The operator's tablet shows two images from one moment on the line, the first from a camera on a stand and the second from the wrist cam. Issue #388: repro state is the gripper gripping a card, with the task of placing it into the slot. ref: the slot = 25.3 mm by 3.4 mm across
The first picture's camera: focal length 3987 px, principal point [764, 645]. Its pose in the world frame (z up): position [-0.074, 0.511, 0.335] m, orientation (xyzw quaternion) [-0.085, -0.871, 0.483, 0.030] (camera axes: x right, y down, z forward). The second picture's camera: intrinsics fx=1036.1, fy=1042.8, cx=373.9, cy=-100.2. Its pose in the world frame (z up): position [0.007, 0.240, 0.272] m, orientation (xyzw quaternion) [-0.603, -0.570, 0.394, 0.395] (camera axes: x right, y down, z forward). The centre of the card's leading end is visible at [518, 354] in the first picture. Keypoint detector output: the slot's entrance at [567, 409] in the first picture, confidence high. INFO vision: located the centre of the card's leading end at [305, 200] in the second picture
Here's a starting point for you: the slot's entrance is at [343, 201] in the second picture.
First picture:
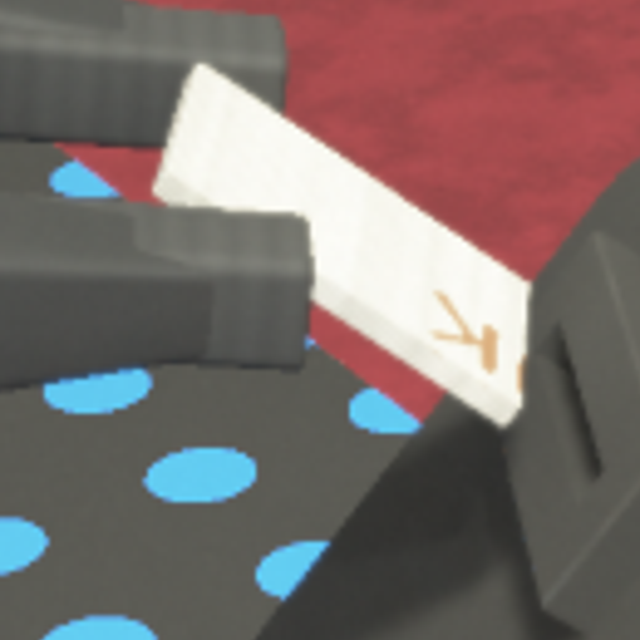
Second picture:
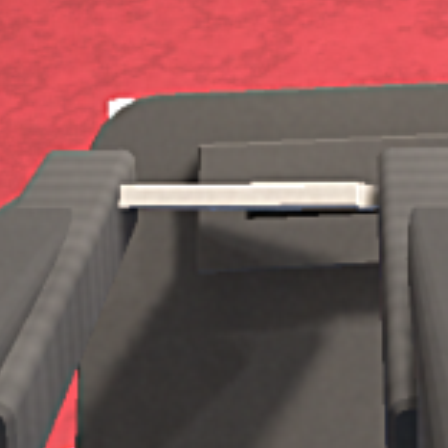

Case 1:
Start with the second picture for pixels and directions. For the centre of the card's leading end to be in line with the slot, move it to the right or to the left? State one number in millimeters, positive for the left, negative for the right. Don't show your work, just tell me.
-4.7
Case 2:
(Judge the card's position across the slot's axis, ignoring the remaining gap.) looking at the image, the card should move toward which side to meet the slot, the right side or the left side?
the right side
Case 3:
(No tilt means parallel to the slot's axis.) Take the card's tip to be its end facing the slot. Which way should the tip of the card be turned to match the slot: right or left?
Left
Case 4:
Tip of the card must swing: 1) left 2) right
1
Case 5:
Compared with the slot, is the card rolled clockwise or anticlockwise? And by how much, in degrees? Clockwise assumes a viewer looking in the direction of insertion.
clockwise, 2°
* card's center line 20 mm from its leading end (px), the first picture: [307, 212]
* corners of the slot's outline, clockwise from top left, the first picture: [559, 319], [603, 471], [576, 504], [534, 351]
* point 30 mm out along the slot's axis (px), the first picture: [248, 217]
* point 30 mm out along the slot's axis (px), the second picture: [338, 193]
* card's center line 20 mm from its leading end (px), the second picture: [266, 197]
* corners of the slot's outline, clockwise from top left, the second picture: [245, 191], [439, 183], [441, 210], [245, 219]
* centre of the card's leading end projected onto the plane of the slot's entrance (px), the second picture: [307, 201]
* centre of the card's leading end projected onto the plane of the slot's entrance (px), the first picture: [560, 380]
